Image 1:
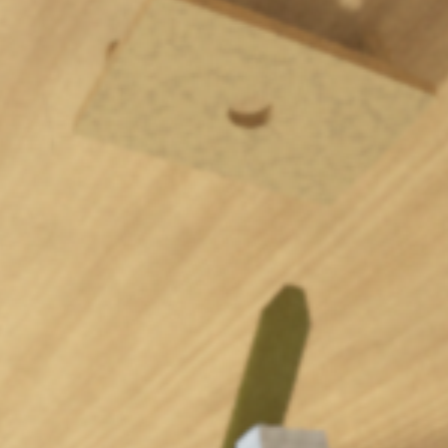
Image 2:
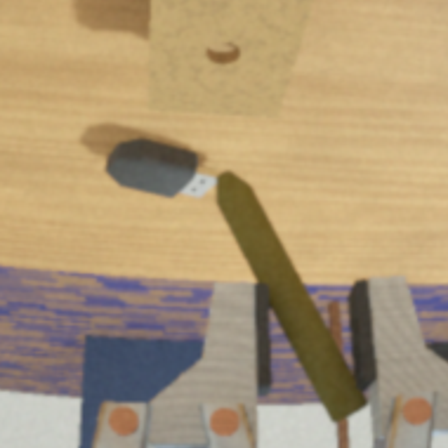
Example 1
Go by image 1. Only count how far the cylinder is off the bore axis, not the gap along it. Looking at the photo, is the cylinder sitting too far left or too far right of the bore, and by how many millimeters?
Too far right, 3 mm
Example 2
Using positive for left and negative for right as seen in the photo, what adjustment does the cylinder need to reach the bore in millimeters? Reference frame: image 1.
+3 mm
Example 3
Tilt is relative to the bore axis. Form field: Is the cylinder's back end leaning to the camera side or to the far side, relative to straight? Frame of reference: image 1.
The back end leans 18° to the far side.
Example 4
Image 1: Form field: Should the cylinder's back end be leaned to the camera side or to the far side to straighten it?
The back end should be leaned 18° to the camera side.
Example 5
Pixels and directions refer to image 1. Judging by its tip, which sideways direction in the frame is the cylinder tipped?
Right
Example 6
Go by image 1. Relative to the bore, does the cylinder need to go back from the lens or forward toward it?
Forward toward the lens, 2 mm.
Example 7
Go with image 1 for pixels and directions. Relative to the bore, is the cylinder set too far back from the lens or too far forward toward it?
Too far back from the lens, 2 mm.
